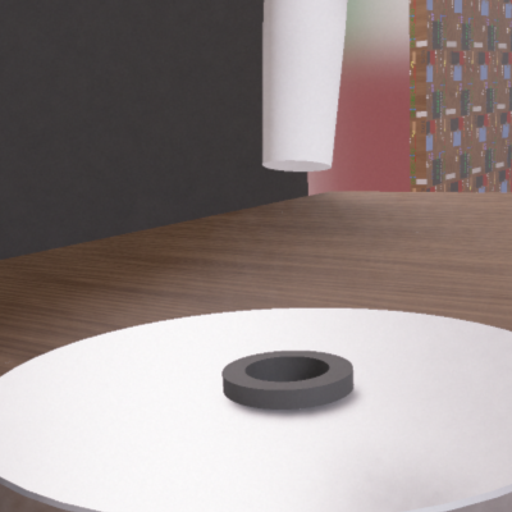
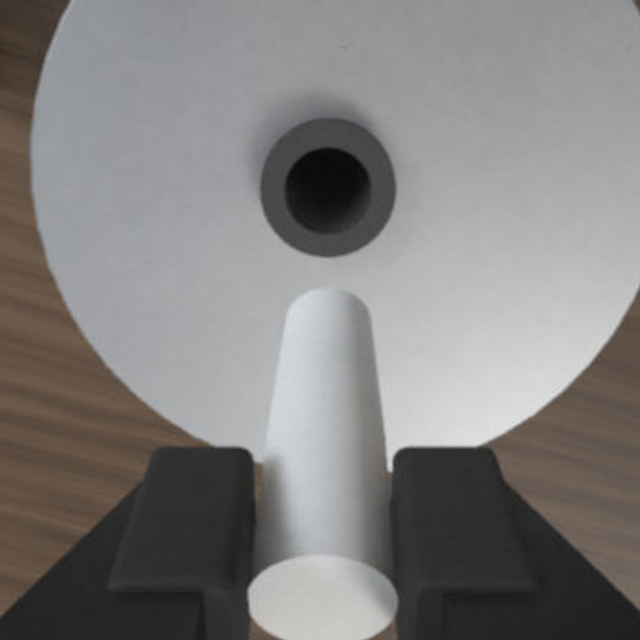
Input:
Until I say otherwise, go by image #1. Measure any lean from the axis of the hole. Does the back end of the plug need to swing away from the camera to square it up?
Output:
No
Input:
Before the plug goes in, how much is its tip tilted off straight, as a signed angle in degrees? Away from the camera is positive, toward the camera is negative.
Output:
-13°
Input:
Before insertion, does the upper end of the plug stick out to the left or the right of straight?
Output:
right
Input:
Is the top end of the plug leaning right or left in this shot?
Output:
Right.
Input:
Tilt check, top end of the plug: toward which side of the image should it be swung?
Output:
Left
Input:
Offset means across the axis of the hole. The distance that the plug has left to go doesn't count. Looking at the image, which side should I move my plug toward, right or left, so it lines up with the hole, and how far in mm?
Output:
Left, 3.0 mm
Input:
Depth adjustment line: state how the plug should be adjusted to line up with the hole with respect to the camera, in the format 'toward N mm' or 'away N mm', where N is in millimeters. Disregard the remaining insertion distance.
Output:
toward 8.7 mm
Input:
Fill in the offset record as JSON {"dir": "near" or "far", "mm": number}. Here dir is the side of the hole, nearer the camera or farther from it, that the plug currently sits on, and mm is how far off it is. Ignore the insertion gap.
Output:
{"dir": "far", "mm": 8.7}
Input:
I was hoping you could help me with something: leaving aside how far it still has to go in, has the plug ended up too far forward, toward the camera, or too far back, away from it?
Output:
back
